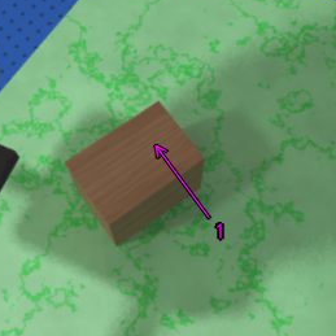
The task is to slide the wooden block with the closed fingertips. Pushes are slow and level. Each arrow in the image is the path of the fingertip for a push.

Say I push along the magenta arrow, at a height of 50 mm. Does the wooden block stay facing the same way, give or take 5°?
No.
